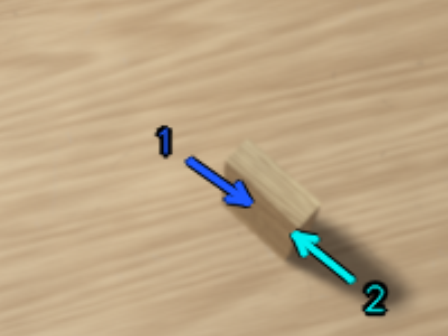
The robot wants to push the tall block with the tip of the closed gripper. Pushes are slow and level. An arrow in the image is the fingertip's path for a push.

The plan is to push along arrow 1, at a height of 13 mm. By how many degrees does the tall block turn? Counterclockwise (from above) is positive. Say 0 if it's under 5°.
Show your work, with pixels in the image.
The push goes from (190, 161) to (247, 202).
In the image, it goes mostly right.
The center of mass is at (267, 203). Projected to the push's height, it's at (264, 217).
The push's line passes through the center of mass.
Pushing right, through the center of mass, slides it with almost no turn.
Answer: 0
